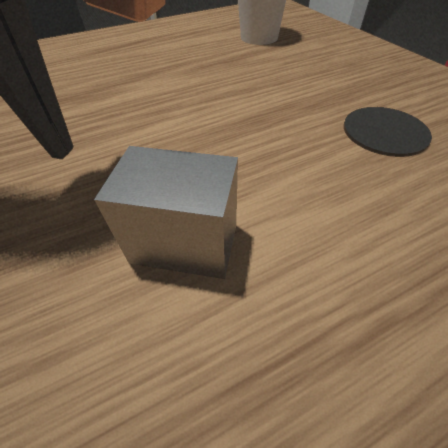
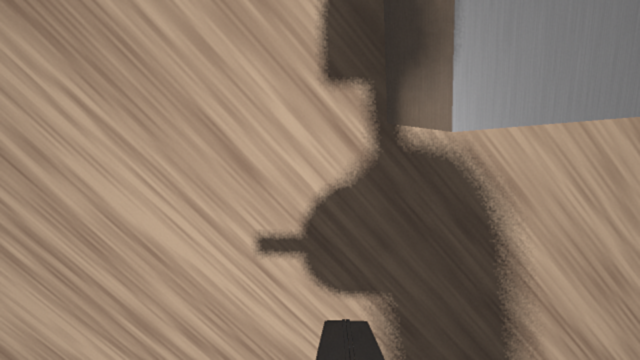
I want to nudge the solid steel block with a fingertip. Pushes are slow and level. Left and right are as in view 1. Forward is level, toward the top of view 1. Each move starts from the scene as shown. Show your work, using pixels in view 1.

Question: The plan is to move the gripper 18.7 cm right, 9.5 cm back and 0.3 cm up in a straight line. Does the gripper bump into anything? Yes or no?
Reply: Path of the gripper's tip: [64, 153] to [308, 241]
Height above the table: 3.1 cm to 3.4 cm
After 7.9 cm, a finger hits the solid steel block at [129, 145].
Answer: Yes

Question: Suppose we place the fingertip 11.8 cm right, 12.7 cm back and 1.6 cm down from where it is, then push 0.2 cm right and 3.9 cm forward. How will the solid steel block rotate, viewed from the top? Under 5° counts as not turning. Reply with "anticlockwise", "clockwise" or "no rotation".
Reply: Center of mass: [178, 214]
Path: [196, 304] to [202, 250]
Looking along the push, its line passes 1.6 cm right of the center of mass.
Pushing on the right turns it counterclockwise.
Answer: anticlockwise

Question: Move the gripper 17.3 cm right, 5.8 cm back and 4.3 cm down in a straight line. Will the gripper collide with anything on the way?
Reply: Path of the gripper's tip: [64, 153] to [271, 237]
Height above the table: 3.1 cm to -1.2 cm
After 7.9 cm, a finger hits the solid steel block at [130, 146].
Answer: Yes

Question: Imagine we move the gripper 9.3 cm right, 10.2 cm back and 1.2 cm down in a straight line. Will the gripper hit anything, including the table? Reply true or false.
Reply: Path of the gripper's tip: [64, 153] to [159, 264]
Height above the table: 3.1 cm to 1.9 cm
After 9.2 cm, a finger hits the solid steel block at [120, 159].
Answer: true

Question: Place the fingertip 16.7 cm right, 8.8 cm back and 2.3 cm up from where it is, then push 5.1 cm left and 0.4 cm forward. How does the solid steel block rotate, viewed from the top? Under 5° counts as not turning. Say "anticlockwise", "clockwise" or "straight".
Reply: Center of mass: [178, 214]
Path: [278, 212] to [191, 208]
Looking along the push, its line passes 1.2 cm left of the center of mass.
Pushing on the left turns it clockwise.
Answer: clockwise

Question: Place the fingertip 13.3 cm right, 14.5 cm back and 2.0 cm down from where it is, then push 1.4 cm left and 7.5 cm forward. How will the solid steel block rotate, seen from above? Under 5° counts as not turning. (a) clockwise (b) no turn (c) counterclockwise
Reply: Center of mass: [178, 214]
Path: [220, 337] to [202, 232]
Looking along the push, its line passes 1.4 cm right of the center of mass.
Pushing on the right turns it counterclockwise.
Answer: c

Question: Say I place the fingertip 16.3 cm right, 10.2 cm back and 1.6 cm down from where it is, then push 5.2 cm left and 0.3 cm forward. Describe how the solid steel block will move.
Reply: Center of mass: [178, 214]
Path: [266, 267] to [187, 263]
Looking along the push, its line passes 2.7 cm left of the center of mass.
Pushing on the left turns it clockwise.
Answer: It slides, and turns clockwise by about 20° (seen from above).

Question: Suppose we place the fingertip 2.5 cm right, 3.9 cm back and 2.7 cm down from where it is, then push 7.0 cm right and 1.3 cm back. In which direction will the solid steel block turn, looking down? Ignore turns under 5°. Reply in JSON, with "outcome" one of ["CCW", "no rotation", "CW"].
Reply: Center of mass: [178, 214]
Path: [92, 209] to [174, 220]
Looking along the push, its line passes 1.7 cm left of the center of mass.
Pushing on the left turns it clockwise.
Answer: {"outcome": "CW"}
